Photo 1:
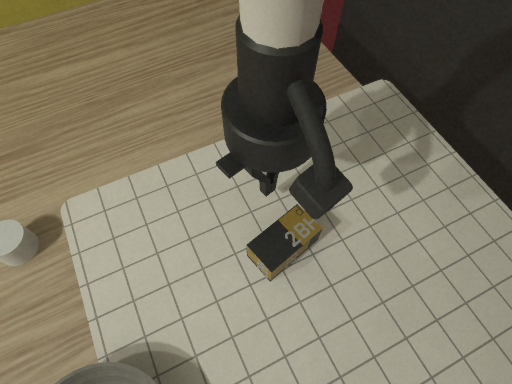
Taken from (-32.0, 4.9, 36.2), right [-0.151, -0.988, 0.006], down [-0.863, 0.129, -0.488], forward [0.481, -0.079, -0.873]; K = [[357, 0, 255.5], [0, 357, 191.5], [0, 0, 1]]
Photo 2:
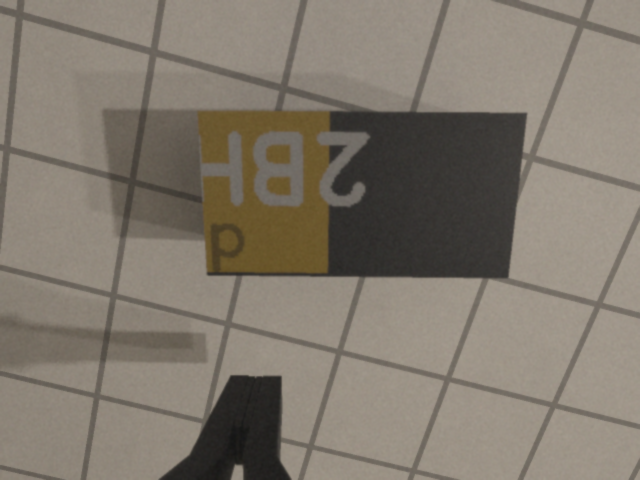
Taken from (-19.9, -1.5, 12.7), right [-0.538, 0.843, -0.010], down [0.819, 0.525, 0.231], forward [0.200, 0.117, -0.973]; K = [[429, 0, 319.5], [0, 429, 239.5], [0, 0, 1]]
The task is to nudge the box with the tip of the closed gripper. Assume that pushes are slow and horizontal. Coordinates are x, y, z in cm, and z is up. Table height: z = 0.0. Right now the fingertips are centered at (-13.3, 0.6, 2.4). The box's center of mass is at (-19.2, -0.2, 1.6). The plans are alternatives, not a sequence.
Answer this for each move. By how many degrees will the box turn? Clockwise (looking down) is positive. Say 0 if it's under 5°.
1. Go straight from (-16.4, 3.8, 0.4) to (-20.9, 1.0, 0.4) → -38
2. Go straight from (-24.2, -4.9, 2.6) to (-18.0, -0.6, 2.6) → -26
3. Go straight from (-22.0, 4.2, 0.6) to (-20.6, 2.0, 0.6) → 0
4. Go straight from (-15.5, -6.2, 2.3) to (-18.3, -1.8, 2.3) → 0
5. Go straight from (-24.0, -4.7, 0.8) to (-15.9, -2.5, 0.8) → -46
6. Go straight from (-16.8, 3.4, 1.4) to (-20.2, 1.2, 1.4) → -29
